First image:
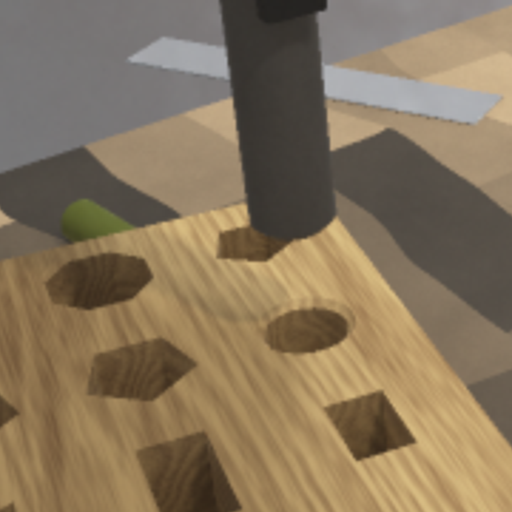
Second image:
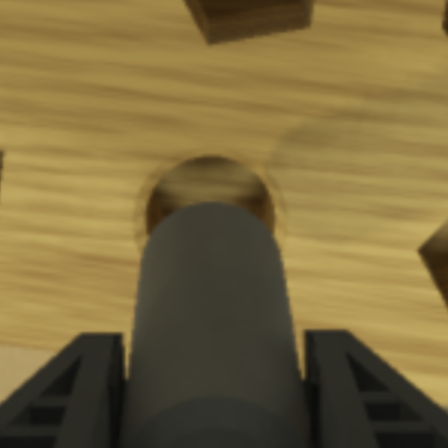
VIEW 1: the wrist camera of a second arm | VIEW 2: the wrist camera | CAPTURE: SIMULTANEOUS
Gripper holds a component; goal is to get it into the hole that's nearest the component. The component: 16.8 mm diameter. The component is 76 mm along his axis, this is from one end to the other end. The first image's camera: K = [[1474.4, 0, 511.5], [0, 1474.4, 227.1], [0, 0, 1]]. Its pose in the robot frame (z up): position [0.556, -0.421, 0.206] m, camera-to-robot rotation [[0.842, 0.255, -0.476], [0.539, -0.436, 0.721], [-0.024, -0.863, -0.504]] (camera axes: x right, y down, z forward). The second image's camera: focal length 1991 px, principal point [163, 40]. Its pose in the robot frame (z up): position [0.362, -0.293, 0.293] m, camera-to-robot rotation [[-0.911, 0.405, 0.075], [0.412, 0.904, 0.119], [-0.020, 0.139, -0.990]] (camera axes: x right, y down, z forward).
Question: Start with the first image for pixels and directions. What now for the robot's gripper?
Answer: It's lined up and straight, so guide it straight in.
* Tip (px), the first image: [293, 224]
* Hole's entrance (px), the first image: [305, 324]
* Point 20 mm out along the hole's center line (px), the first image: [295, 239]
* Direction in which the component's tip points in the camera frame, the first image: [0.03, 0.86, 0.50]
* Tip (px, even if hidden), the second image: [211, 267]
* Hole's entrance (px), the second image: [210, 222]
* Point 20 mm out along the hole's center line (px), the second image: [211, 260]
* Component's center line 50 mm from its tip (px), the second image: [214, 401]
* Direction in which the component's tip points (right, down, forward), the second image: [0.02, -0.14, 0.99]
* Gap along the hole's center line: 2.33 cm
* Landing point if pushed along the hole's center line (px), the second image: [210, 222]
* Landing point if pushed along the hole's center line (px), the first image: [305, 324]
